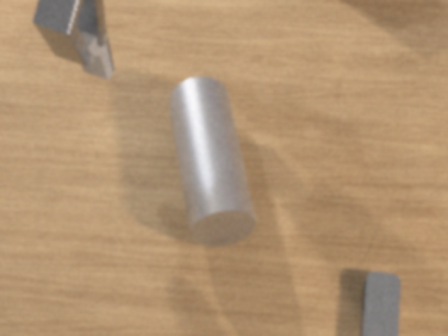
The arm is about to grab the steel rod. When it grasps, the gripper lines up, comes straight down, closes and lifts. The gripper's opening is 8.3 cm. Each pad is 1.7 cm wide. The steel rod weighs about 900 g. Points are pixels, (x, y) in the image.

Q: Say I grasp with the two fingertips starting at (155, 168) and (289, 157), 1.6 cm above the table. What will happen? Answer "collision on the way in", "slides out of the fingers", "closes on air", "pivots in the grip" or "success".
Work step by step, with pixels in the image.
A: Way in: clear.
The fingers overlap it by 2.2 cm from their tips.
Width at the pads: 3.9 cm
Once gripped, the pads press on it head-on.
Weight: about 900 g
Center of mass: (210, 161), 0.0 cm horizontally from the middle of where it's gripped
The pads can hold that.
Answer: success
